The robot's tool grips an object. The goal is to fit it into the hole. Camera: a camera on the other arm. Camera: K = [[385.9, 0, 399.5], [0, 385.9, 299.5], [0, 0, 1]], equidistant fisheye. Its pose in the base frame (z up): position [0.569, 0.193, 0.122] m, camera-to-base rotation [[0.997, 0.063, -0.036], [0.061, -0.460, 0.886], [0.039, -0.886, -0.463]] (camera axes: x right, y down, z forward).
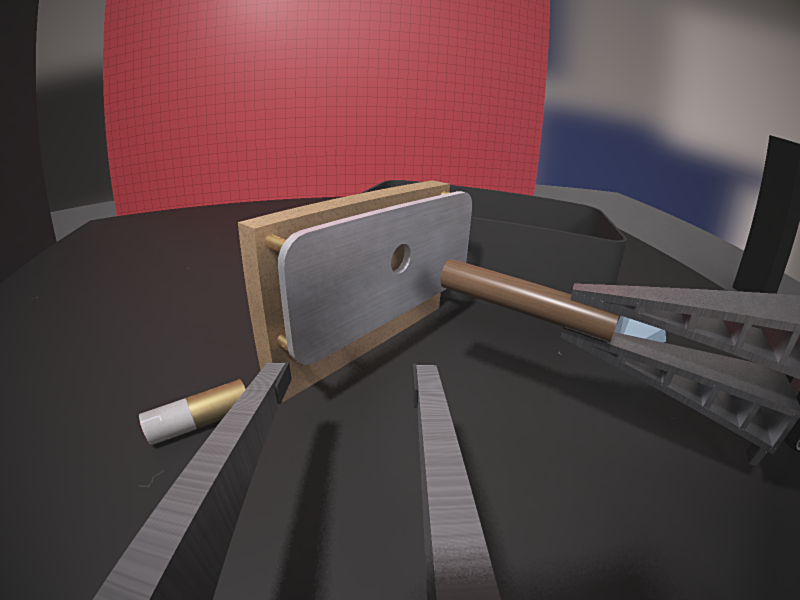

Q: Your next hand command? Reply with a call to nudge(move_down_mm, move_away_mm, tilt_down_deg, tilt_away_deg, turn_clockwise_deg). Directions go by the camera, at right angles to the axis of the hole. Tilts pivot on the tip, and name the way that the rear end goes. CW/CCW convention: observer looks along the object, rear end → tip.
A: nudge(0.6, -1.0, 2, -5, 0)
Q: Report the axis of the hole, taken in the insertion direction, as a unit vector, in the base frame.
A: [-0.81, 0.59, 0.00]
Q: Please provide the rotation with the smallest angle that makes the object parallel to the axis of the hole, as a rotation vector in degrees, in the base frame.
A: [0, 0, -6]
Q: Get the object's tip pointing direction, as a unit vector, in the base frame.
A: [-0.86, 0.51, 0.01]
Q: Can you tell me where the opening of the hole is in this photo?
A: (401, 258)
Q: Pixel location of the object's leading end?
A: (447, 273)
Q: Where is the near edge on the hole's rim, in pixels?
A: (392, 255)
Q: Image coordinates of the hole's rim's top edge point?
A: (406, 244)
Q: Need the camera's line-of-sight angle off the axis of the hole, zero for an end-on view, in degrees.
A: 54
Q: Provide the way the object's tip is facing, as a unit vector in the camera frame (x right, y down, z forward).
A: [-0.83, -0.29, 0.48]
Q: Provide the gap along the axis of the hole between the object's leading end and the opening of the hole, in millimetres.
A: 25
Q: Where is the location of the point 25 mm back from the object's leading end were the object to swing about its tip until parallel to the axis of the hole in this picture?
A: (499, 291)
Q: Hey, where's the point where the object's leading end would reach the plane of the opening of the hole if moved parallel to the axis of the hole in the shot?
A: (402, 258)
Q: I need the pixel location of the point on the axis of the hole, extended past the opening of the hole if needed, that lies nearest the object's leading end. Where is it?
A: (446, 274)
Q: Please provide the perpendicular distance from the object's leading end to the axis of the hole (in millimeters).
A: 1
